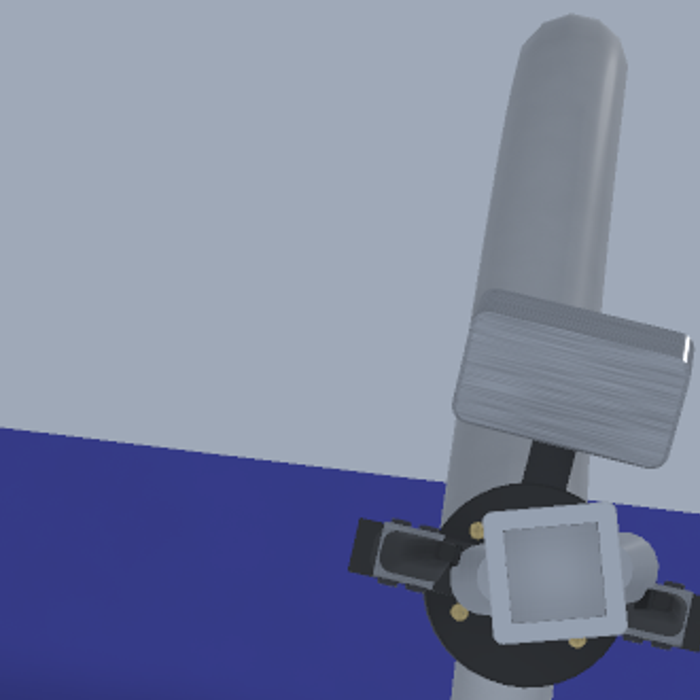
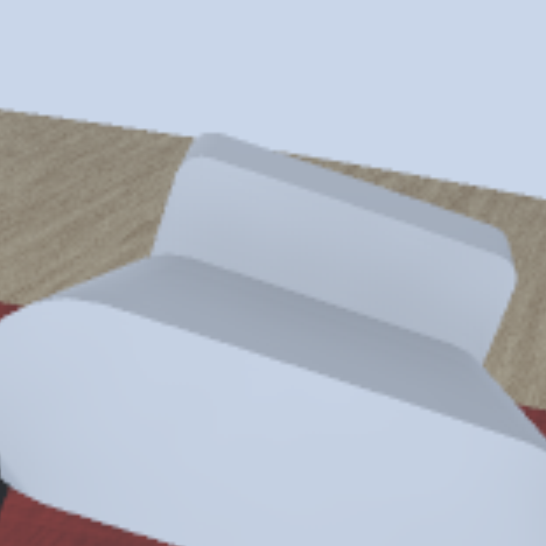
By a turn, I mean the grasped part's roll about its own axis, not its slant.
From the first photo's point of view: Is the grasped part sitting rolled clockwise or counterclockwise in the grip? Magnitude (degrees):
Counterclockwise, 18°

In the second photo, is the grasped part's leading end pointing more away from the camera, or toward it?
Away

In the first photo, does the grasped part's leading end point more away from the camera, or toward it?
Toward

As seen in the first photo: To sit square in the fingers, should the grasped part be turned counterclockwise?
No
